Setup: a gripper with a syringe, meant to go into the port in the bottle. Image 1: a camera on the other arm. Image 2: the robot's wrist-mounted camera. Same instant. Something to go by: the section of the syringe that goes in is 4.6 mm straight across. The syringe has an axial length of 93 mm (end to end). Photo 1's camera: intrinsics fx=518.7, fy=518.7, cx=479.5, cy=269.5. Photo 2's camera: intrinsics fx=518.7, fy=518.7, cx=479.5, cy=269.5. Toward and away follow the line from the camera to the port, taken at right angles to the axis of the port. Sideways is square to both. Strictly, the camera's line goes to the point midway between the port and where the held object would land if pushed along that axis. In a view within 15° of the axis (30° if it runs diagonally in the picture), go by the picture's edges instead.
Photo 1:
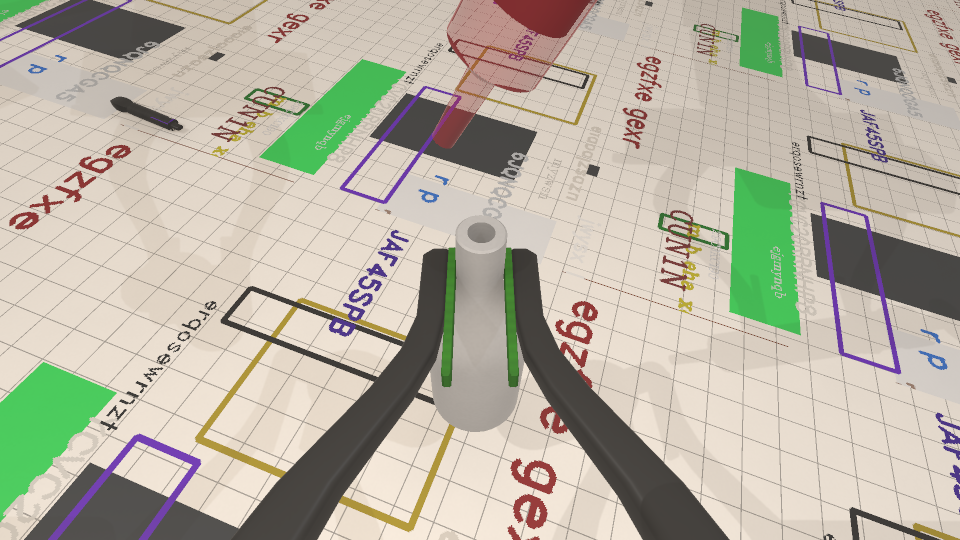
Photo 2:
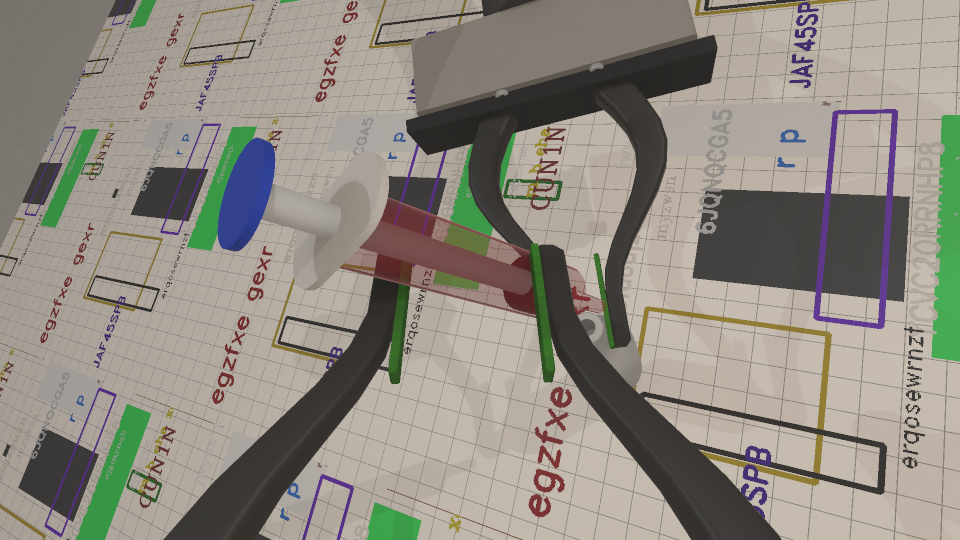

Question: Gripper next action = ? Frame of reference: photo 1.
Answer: Swing the syringe's rear end 27° left, pivoting on its tip. Shift the syringe 7 mm right and 1 mm towards the camera. Then push it straight in.
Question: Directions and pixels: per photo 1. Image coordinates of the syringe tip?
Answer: [442, 139]
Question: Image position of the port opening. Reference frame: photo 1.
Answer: [481, 232]
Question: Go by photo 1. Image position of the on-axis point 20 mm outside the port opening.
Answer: [484, 147]
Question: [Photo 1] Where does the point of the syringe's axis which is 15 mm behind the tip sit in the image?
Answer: [489, 62]
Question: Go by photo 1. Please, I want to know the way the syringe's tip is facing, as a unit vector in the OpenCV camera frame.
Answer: [-0.48, 0.53, 0.70]
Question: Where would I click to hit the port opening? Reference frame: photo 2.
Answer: [586, 327]
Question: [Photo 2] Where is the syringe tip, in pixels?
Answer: [600, 306]
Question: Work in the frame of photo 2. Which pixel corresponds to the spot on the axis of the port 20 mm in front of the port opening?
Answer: [575, 309]
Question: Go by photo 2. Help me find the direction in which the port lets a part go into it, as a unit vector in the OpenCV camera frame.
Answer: [0.33, 0.34, 0.88]
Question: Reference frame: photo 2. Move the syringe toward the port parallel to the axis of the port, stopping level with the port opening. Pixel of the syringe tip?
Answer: [608, 325]
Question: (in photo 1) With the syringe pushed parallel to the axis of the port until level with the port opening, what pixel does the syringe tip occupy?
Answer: [446, 229]
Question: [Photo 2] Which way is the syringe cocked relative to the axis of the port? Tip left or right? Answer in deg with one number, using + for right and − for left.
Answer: 25
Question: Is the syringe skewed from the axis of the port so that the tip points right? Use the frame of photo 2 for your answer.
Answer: Yes
